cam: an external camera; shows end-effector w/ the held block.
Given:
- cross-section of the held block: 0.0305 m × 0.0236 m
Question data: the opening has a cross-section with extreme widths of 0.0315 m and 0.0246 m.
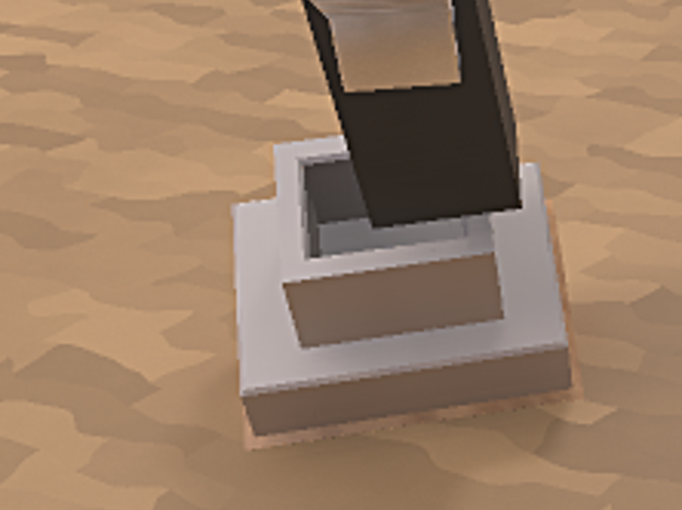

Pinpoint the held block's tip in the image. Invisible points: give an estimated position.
[446, 178]
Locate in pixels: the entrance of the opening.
[382, 197]
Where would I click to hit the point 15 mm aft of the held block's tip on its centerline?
[433, 129]
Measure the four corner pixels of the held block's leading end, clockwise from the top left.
[376, 149], [512, 131], [518, 208], [377, 228]
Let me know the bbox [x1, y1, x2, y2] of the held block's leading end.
[376, 131, 518, 228]
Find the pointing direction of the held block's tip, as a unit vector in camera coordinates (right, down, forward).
[0.07, 0.66, 0.74]
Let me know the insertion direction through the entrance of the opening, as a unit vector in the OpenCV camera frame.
[-0.01, 0.62, 0.79]
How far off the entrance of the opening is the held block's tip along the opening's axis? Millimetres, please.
3.5 mm
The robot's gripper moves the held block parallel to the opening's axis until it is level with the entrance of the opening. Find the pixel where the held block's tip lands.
[448, 188]
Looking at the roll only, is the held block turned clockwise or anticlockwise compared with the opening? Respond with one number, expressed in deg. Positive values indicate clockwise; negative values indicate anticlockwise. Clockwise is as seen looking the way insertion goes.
3
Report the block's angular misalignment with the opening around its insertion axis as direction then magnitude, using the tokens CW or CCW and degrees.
CW 3
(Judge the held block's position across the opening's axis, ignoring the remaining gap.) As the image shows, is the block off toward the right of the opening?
Yes
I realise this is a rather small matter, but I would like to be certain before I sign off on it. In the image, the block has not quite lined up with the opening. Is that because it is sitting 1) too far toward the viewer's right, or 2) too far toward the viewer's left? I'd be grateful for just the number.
1
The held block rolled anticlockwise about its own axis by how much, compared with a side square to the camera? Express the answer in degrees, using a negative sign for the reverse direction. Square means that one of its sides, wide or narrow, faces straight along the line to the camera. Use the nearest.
-9
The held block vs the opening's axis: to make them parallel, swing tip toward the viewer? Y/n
No
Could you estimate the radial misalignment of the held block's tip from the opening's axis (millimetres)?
13.7 mm
